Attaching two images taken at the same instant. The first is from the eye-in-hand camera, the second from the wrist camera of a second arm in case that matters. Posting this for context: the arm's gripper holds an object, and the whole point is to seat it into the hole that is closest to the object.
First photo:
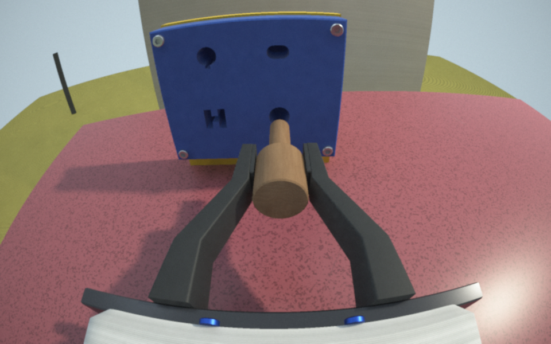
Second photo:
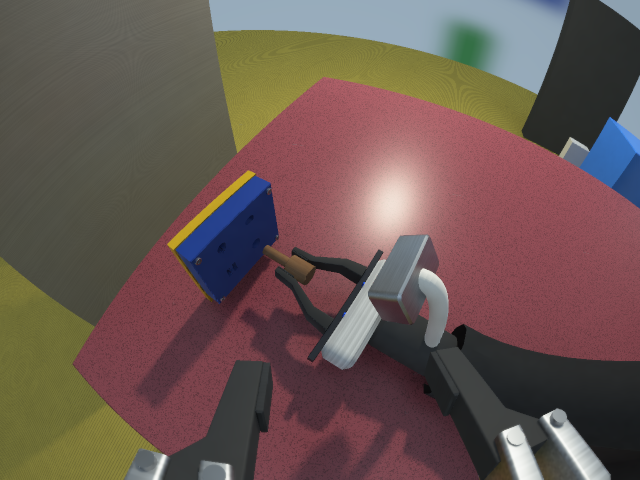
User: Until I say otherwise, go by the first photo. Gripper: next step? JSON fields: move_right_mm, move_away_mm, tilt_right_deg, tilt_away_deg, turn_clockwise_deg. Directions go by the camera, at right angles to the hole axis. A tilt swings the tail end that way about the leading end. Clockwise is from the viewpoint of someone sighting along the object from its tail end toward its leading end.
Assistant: {"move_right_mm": 0.0, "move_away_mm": -0.4, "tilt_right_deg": 0, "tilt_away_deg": 0, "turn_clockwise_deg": 0}

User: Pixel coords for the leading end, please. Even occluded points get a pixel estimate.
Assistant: (279,128)

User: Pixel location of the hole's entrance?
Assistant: (279,116)

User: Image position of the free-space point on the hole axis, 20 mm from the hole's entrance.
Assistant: (279,134)

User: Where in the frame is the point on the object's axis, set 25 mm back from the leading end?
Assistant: (280,156)

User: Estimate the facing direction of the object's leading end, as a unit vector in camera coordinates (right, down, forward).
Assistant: [0.01, -0.62, 0.79]

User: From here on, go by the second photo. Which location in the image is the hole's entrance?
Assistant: (256,243)

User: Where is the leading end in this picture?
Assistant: (265,249)

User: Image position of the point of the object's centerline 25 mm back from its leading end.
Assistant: (286,261)

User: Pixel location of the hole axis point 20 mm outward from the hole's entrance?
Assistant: (271,252)

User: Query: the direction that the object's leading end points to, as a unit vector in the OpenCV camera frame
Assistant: [-0.83, -0.45, 0.34]

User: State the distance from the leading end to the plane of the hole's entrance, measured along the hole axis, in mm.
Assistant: 13

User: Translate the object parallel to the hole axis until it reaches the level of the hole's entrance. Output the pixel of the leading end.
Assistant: (256,243)

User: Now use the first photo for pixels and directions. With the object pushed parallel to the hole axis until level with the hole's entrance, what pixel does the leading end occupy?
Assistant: (279,117)

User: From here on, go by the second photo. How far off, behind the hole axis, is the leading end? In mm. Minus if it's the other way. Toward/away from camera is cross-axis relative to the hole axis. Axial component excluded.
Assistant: 0
